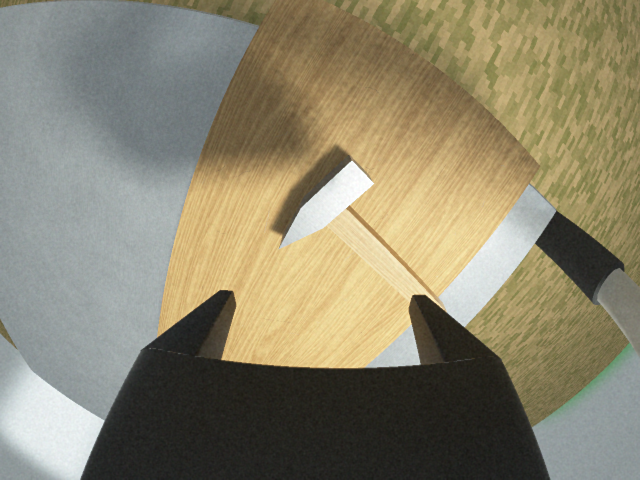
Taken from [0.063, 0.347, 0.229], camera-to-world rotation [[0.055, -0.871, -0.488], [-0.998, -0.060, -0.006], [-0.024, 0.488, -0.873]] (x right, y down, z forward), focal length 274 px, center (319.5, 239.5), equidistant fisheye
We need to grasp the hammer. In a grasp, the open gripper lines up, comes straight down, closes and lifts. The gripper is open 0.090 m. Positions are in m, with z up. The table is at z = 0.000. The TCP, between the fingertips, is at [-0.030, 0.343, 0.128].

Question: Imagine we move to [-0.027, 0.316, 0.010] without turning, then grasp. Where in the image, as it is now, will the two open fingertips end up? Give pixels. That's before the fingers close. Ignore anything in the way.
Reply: [303, 207] and [404, 210]

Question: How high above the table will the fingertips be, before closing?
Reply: 0.010 m

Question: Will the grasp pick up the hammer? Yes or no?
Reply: No

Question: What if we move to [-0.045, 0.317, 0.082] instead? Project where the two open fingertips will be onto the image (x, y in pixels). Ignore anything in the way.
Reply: [294, 273] and [424, 274]

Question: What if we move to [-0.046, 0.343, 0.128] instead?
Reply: [239, 319] and [402, 323]

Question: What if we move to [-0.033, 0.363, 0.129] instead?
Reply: [199, 301] and [370, 309]

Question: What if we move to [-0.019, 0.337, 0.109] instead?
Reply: [252, 261] and [416, 265]
